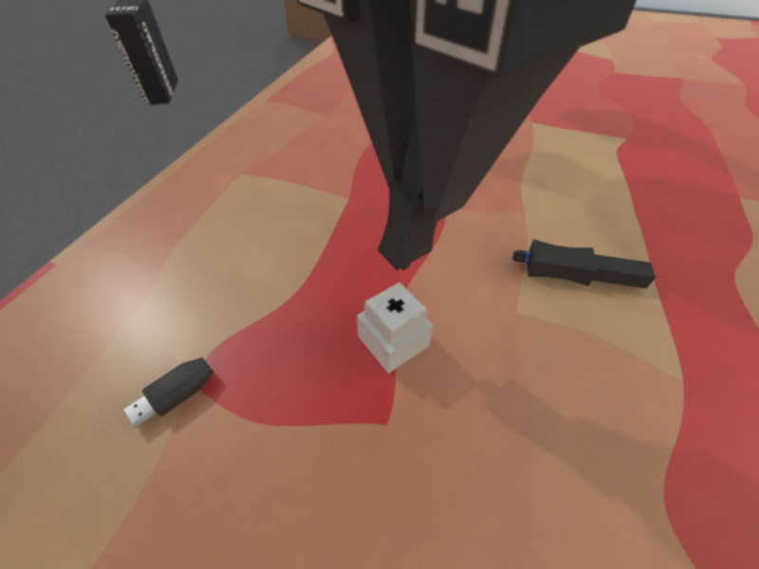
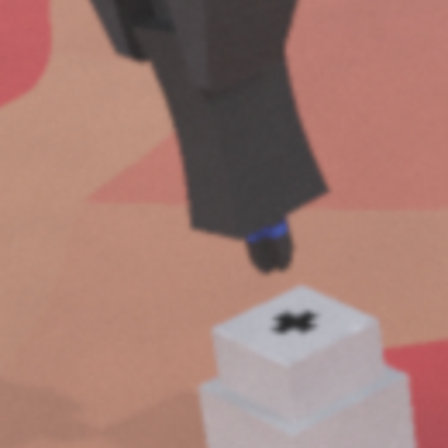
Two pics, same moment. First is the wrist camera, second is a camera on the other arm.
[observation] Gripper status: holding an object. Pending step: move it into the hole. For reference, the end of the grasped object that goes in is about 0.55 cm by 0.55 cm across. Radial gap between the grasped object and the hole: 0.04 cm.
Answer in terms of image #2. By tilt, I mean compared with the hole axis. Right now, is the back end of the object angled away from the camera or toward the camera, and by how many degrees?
Away from the camera, 4 degrees

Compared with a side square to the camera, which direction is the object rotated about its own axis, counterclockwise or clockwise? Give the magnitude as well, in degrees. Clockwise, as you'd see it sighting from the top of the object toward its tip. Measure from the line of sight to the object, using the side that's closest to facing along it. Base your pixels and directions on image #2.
Can't tell exactly from this view: probably between 10 degrees counterclockwise and 45 degrees counterclockwise. A closer look or another angle would help.

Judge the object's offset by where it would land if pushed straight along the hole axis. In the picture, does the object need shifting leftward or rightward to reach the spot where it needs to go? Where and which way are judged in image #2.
It needs shifting rightward.

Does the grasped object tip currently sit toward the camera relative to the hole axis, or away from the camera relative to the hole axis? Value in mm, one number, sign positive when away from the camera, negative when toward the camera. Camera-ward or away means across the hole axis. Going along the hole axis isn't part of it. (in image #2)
-7.1

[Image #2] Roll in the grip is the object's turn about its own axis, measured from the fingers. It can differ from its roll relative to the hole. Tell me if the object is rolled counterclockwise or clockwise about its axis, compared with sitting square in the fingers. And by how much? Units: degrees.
0 degrees

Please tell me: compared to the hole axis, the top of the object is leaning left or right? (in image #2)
Left

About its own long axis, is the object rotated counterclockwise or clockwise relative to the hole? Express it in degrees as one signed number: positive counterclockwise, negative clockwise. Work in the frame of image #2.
2

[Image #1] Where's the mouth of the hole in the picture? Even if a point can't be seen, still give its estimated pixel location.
(395, 305)

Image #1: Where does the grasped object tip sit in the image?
(400, 266)

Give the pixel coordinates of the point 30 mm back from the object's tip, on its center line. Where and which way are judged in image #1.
(420, 191)

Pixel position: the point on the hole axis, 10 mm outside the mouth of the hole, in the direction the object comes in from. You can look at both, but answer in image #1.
(397, 285)

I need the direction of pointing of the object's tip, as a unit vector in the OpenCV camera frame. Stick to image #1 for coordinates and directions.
[-0.12, 0.59, 0.80]

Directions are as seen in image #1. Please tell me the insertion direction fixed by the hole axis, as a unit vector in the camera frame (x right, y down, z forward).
[-0.01, 0.65, 0.76]

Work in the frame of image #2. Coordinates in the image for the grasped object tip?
(275, 267)

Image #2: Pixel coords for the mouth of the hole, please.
(294, 322)

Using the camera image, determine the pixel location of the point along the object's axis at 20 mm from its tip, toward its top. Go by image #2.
(233, 109)

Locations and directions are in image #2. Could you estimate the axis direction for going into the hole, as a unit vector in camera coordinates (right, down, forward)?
[0.07, 0.83, 0.55]

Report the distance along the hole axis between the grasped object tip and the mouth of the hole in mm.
11.3 mm

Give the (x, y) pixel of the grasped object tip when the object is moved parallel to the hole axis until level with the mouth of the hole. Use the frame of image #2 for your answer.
(287, 350)

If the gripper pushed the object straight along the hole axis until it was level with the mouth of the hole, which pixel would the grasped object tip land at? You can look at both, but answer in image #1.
(398, 288)

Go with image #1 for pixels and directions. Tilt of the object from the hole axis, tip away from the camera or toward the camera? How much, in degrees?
Away, 3 degrees

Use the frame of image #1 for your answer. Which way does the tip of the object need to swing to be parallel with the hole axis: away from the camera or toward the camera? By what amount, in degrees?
Toward, 3 degrees
